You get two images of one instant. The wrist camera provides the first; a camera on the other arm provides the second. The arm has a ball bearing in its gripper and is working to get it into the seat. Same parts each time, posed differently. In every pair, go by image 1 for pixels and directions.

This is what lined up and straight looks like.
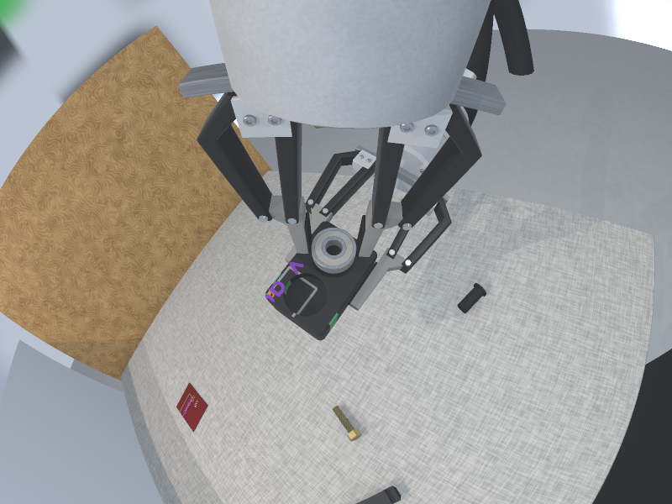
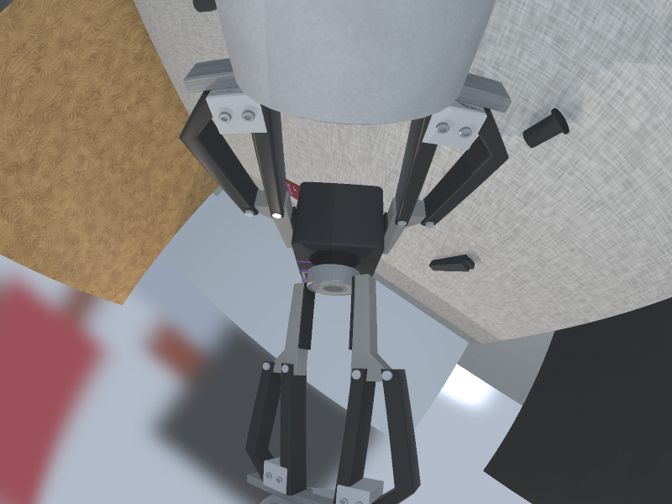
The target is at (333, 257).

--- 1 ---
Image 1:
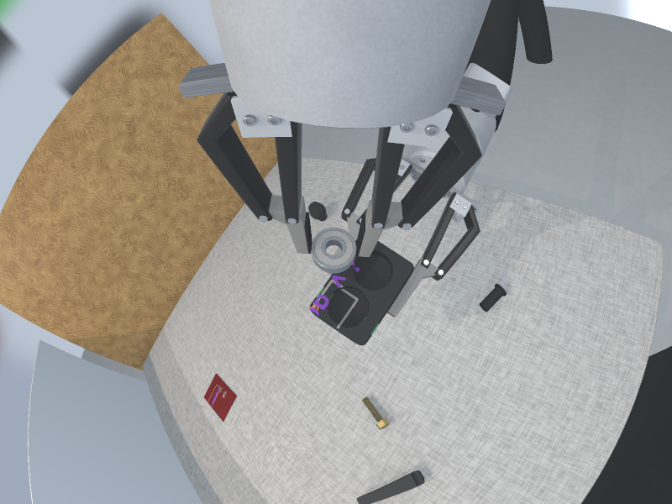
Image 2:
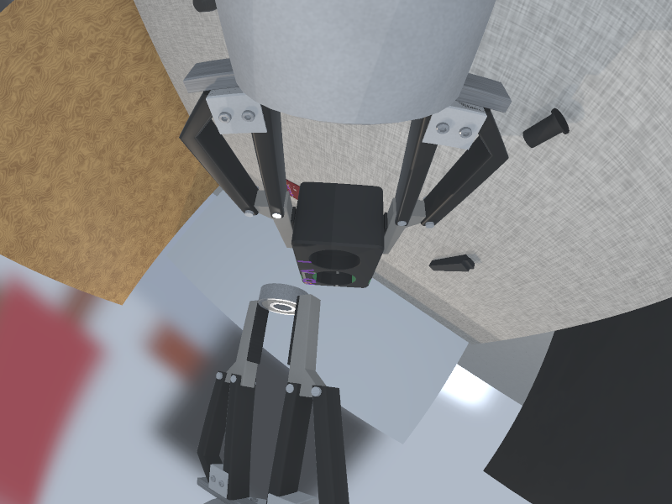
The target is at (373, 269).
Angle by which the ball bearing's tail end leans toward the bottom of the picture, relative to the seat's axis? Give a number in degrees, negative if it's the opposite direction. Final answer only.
-6

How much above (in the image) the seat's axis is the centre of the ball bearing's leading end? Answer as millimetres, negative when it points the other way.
7.7

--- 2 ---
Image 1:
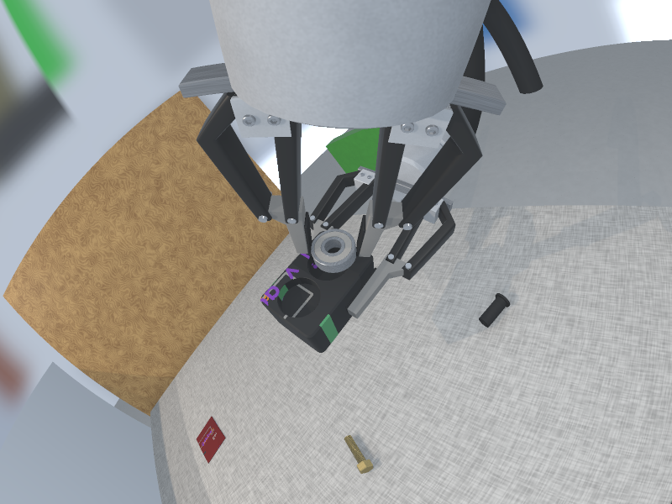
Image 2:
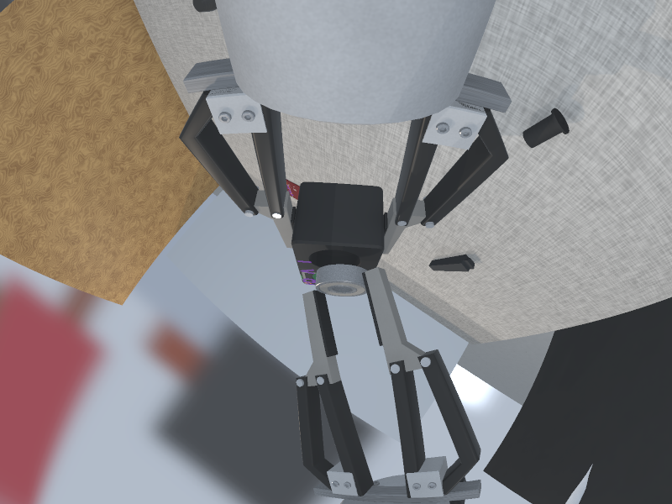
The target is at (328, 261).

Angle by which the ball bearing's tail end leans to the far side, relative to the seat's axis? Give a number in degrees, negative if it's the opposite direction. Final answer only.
0

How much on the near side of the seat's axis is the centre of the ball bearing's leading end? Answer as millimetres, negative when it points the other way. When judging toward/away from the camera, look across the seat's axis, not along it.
1.7

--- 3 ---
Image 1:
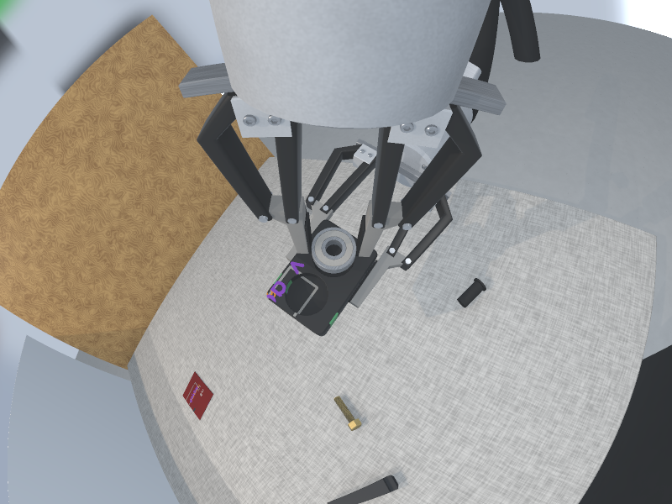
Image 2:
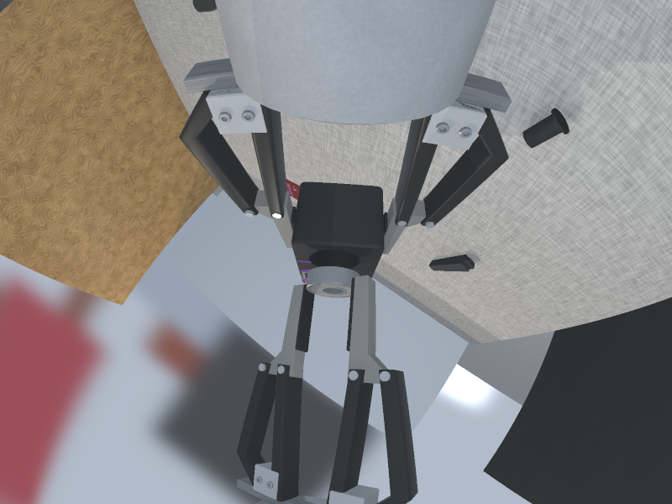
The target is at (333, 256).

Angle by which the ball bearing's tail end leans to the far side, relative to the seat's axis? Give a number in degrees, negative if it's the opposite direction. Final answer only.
0

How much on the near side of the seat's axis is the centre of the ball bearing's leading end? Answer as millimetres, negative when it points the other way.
-0.1
